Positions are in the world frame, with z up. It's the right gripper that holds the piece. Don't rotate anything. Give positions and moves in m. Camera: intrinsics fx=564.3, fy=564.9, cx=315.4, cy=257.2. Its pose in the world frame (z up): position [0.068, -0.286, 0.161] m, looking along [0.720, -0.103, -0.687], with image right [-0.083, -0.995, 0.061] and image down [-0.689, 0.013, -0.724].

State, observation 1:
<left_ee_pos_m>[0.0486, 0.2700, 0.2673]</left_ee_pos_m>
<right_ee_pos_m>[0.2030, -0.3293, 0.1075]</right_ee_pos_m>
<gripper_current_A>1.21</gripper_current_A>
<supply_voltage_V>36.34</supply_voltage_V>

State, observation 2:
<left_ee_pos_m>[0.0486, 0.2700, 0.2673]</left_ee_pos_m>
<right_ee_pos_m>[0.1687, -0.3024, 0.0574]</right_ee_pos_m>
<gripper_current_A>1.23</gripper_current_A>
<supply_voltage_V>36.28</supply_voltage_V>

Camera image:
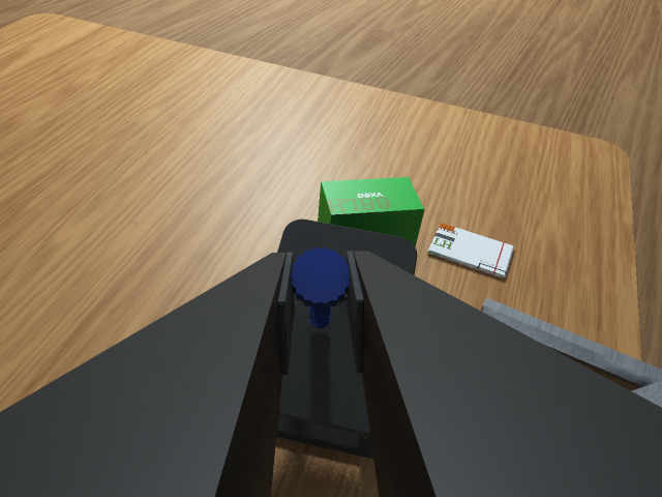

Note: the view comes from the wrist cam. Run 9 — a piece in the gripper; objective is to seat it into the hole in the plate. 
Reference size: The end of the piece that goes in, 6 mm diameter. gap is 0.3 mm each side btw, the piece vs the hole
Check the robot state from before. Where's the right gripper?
[0.1687, -0.3024, 0.0574]
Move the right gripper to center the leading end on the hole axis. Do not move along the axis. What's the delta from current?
[0.0036, -0.0090, 0.0020]
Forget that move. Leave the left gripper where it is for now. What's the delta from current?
[0.0000, 0.0000, 0.0000]
